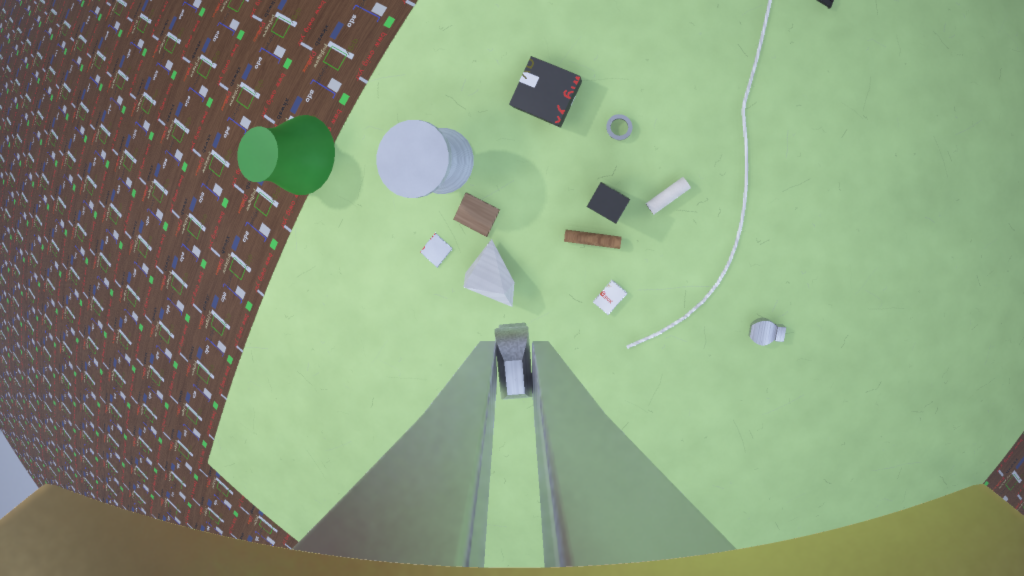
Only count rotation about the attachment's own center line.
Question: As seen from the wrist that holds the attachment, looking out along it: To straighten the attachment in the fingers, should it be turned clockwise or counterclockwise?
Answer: Clockwise

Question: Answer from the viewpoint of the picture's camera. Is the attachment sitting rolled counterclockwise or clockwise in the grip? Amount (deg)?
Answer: Counterclockwise, 5°

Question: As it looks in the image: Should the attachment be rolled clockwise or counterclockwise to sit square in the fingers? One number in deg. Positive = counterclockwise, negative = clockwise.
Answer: -5
